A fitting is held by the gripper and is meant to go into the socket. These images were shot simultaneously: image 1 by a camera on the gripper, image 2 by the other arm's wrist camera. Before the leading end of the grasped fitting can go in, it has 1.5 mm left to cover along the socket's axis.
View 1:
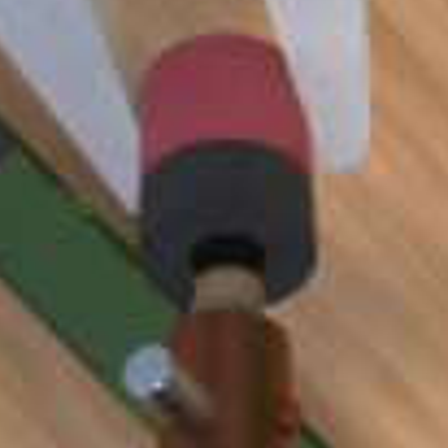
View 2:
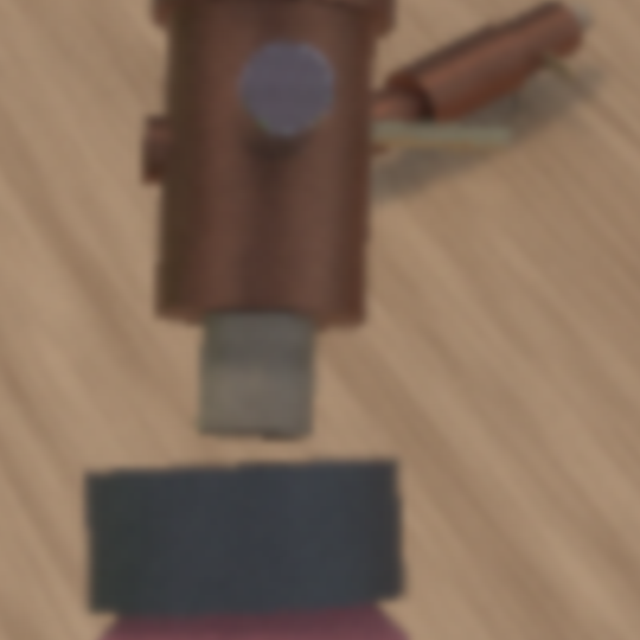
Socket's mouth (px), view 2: [241, 463]
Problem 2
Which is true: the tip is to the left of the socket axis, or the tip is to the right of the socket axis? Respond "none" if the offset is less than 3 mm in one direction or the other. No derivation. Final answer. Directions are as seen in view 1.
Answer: none
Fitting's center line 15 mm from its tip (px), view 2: [266, 171]
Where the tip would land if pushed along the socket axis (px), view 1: [229, 273]
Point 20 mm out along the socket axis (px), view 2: [227, 102]
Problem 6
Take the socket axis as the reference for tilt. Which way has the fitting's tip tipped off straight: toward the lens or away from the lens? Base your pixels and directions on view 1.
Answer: Toward the lens, by 5°.
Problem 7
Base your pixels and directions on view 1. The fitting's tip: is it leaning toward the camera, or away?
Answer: toward
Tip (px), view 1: [229, 285]
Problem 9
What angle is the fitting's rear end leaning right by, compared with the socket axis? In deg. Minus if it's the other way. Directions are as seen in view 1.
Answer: -3
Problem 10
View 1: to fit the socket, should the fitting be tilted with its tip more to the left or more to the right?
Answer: left
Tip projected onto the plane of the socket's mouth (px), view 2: [256, 462]
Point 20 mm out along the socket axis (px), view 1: [231, 430]
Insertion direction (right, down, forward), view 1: [-0.06, -0.79, 0.61]
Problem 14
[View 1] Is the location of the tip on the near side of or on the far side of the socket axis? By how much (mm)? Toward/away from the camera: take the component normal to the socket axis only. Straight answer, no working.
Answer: 2.3 mm to the far side
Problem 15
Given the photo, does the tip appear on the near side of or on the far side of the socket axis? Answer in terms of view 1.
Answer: Far side
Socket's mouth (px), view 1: [227, 257]
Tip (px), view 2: [254, 435]
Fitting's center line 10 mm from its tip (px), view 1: [226, 374]
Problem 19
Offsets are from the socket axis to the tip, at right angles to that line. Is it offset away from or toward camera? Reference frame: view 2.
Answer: Away
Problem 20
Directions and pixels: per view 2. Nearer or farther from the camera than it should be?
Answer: farther
